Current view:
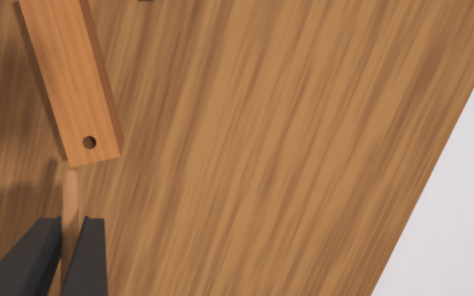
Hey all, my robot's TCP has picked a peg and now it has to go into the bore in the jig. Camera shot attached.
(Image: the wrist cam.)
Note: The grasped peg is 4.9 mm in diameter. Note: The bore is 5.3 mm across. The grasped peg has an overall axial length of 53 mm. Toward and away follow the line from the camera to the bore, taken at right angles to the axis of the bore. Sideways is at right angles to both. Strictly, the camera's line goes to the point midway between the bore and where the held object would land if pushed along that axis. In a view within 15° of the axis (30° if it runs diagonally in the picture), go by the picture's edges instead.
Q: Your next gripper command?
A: Tilt the peg's back end 13 degrees left and 10 degrees to the near side, pivoting on its tip. Move the peg 1.2 mm right and 5.8 mm to the near side. Then guide it straight in.
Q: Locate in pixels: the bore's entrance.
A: [89, 142]
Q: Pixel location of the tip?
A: [71, 175]
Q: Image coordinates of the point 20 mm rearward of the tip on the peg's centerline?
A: [70, 213]
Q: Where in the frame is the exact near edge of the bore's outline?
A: [92, 136]
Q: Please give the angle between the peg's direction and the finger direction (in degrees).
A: 17 degrees
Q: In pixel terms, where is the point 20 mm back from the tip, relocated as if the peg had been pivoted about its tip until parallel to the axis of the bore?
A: [60, 198]
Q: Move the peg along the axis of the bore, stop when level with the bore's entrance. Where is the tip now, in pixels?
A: [80, 154]
